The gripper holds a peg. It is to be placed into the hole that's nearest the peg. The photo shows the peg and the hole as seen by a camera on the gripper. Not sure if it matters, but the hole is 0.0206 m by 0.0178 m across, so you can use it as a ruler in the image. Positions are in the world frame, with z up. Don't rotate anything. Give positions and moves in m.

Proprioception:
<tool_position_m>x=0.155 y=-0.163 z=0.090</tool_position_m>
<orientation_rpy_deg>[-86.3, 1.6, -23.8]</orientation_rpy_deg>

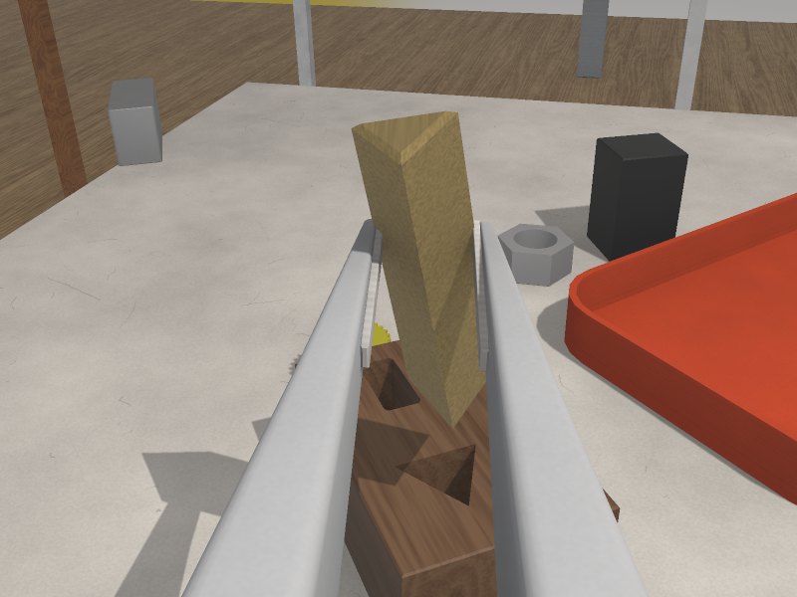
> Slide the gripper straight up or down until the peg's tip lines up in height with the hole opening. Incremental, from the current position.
x=0.000 y=0.000 z=-0.023
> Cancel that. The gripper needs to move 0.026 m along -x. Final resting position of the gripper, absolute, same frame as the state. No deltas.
x=0.129 y=-0.163 z=0.090
